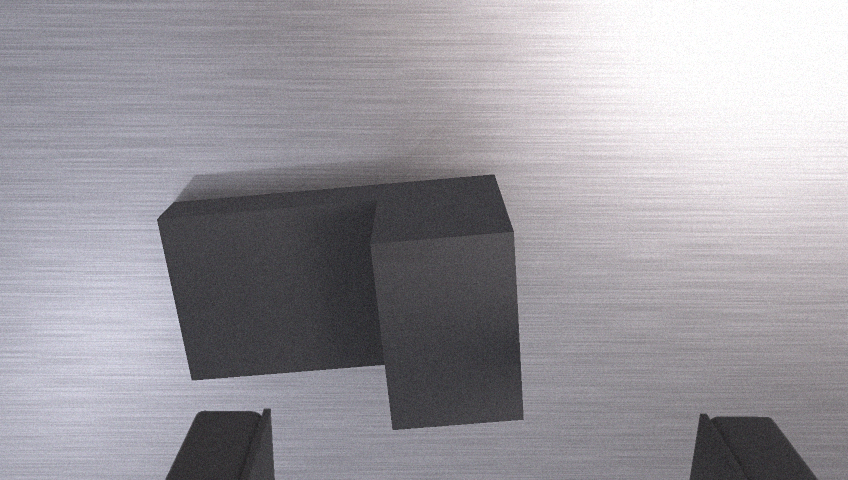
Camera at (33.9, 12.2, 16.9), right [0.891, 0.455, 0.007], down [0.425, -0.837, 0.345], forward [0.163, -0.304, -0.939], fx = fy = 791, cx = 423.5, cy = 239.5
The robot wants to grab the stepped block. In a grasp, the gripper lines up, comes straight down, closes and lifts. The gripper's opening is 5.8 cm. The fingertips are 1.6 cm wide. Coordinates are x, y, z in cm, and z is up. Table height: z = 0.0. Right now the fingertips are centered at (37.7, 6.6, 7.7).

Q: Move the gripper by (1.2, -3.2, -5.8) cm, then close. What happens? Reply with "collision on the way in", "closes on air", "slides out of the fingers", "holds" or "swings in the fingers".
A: closes on air

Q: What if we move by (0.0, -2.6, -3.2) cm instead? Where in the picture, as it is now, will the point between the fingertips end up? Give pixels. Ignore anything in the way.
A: (404, 460)

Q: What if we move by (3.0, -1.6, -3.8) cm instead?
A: (563, 461)

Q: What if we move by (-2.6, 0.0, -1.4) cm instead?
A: (326, 340)

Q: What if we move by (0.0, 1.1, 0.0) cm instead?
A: (523, 397)

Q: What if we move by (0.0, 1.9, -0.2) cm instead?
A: (551, 342)
